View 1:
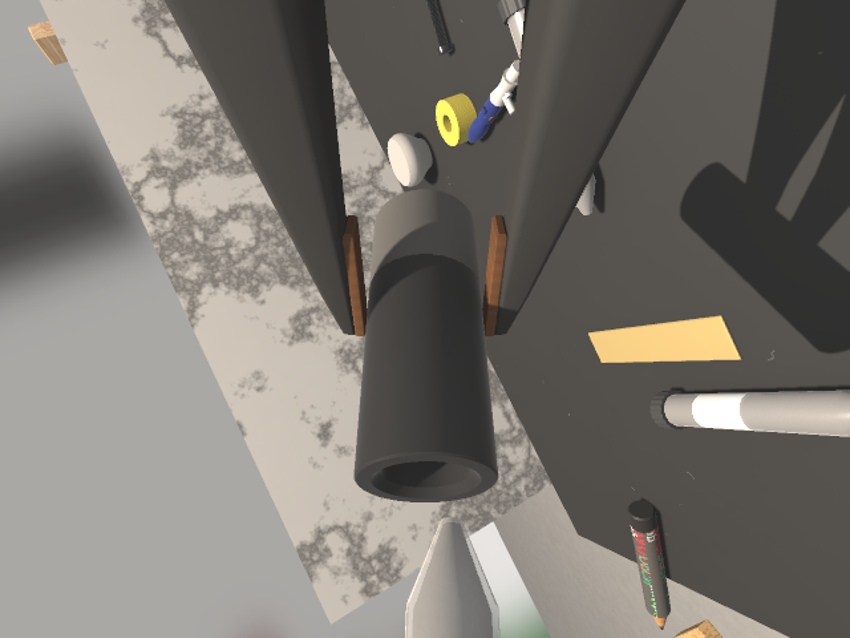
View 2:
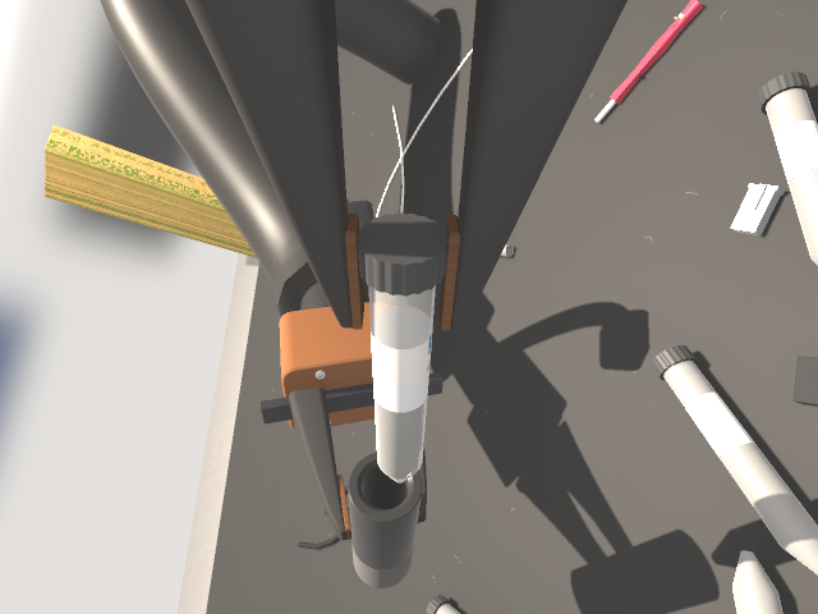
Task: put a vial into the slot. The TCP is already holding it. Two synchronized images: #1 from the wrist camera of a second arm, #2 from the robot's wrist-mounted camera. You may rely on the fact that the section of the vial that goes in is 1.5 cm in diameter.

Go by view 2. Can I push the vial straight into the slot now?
No. Move the vial 4.9 mm to the left. Then slide it straight in.
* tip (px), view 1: (451, 520)
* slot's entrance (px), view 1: (426, 481)
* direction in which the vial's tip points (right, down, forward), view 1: [0.03, -0.79, 0.61]
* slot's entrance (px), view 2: (385, 483)
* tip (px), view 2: (399, 477)
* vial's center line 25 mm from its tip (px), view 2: (400, 438)
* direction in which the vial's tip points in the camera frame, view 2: [-0.02, 0.74, 0.67]
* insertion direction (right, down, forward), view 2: [-0.05, 0.74, 0.67]
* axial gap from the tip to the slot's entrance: 6.3 mm
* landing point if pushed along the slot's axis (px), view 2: (399, 486)
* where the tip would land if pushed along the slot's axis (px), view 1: (450, 484)
